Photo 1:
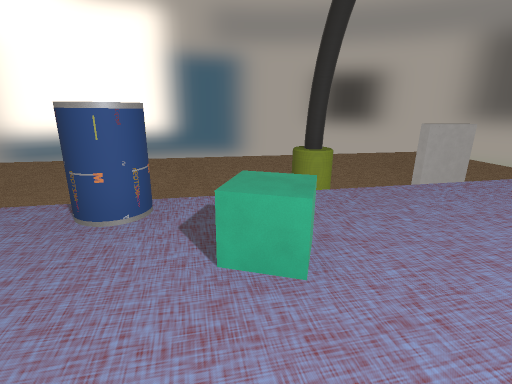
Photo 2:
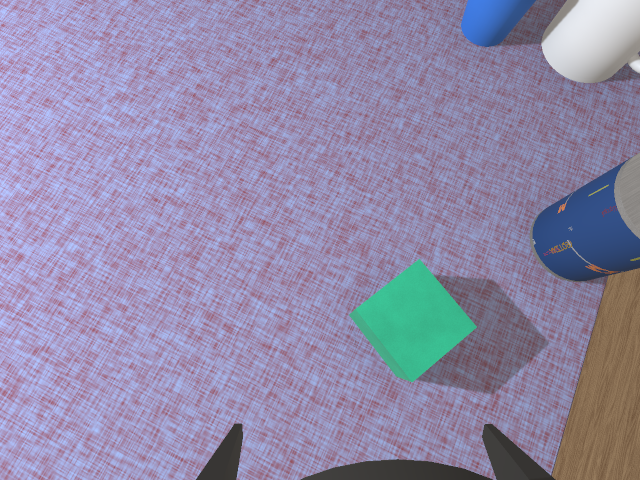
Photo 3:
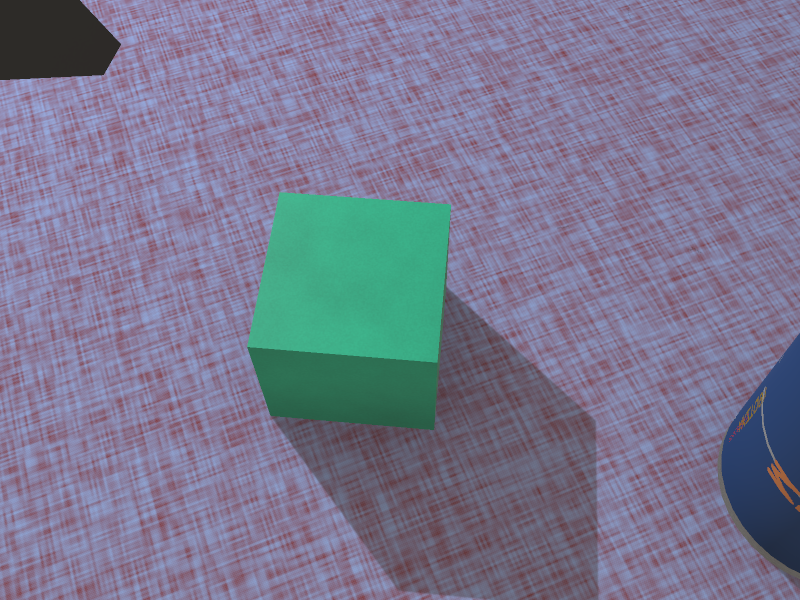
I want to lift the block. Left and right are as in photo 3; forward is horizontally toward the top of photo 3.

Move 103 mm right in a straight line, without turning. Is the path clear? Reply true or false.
true
